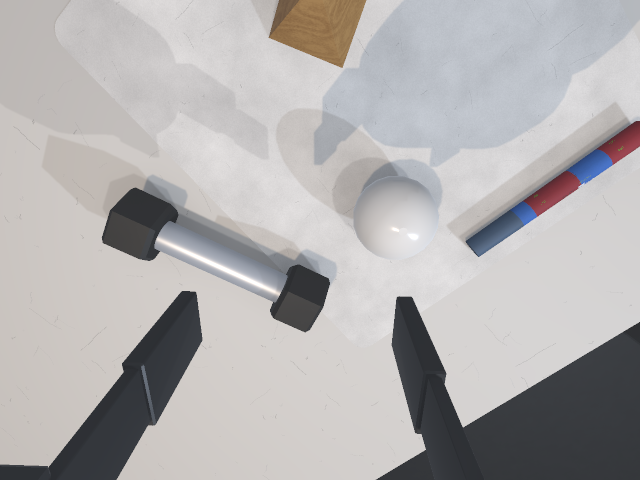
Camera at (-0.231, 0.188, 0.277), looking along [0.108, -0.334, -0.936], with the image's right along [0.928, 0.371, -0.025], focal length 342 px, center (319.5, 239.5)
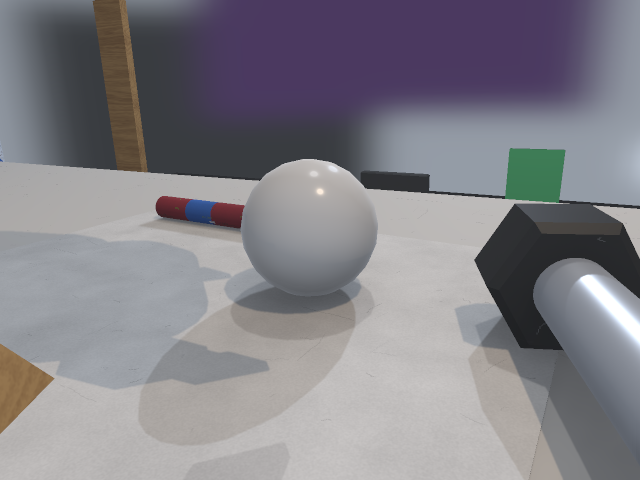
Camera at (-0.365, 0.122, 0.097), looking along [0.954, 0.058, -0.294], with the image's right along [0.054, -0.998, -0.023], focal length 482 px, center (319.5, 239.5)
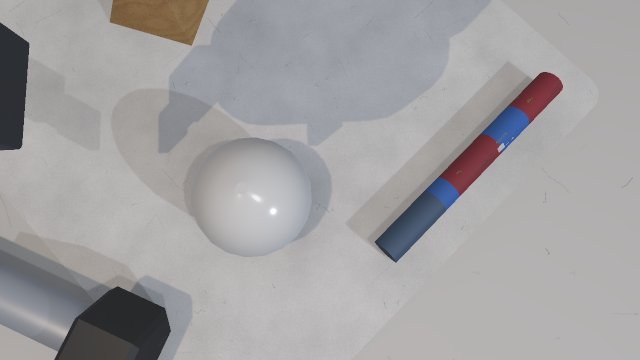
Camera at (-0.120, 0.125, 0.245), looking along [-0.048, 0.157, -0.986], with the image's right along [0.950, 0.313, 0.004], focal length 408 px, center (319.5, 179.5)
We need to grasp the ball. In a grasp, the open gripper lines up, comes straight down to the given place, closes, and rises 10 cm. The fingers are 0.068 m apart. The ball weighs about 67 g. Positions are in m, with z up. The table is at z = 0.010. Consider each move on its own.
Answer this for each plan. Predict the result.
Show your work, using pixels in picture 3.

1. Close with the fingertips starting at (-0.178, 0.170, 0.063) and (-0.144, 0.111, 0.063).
Open fingertips: (230, 116) and (255, 261)
Their height above the table: 0.053 m
Way in: clear.
The fingers overlap it by 0.007 m from their tips.
They meet a corner or a slope.
That's too steep for friction to hold.
Answer: It slips out of the fingers as they lift.

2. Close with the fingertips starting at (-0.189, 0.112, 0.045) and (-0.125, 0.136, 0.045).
Open fingertips: (176, 229) and (316, 222)
Their height above the table: 0.035 m
Way in: clear.
The fingers overlap it by 0.024 m from their tips.
Width at the pads: 0.056 m
Once gripped, the pads press on it about 20° from head-on.
Weight: about 67 g
Center of mass: (252, 196), 0.015 m horizontally from the middle of where it's gripped
The pads can hold that.
Answer: It's held firmly, and lifts cleanly.

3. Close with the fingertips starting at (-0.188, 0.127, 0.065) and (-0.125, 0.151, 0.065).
Open fingertips: (174, 195) and (326, 187)
Their height above the table: 0.055 m
Way in: clear.
The fingers overlap it by 0.005 m from their tips.
They meet a corner or a slope.
That's too steep for friction to hold.
Answer: It slips out of the fingers as they lift.
